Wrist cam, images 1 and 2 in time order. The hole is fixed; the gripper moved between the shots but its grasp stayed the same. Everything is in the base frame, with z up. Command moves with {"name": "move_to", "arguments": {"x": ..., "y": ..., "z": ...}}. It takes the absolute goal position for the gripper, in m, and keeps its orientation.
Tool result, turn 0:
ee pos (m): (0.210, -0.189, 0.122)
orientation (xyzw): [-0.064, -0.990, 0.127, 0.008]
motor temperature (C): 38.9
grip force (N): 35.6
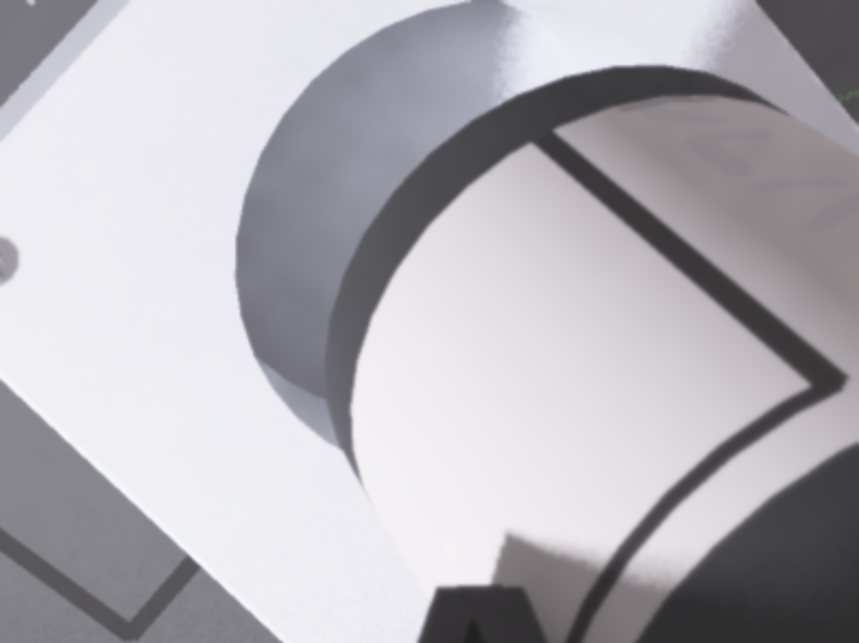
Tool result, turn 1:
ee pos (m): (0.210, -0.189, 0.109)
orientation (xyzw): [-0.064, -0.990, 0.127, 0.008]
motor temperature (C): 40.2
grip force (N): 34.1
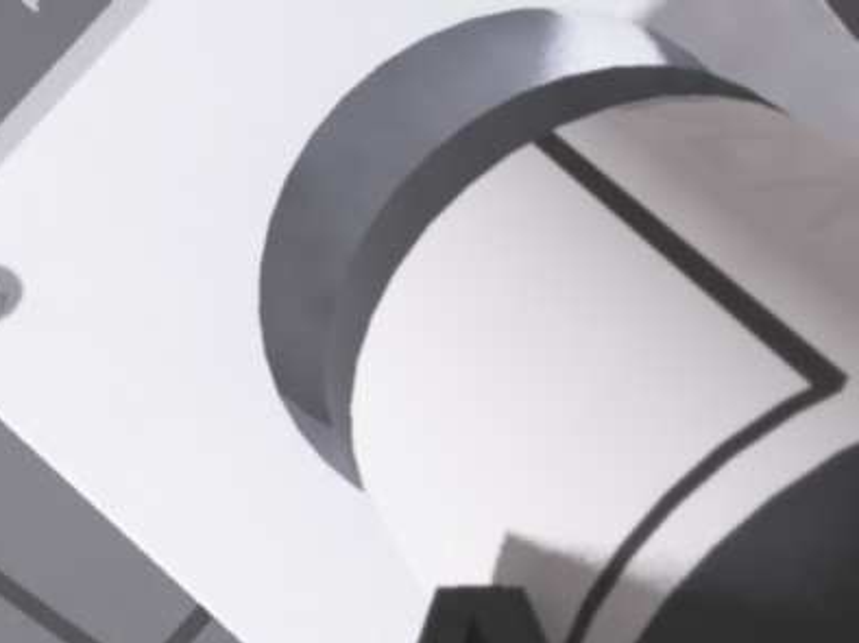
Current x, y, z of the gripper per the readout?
(0.210, -0.189, 0.109)

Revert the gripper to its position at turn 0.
{"name": "move_to", "arguments": {"x": 0.210, "y": -0.189, "z": 0.122}}

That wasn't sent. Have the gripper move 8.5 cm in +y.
{"name": "move_to", "arguments": {"x": 0.210, "y": -0.104, "z": 0.109}}
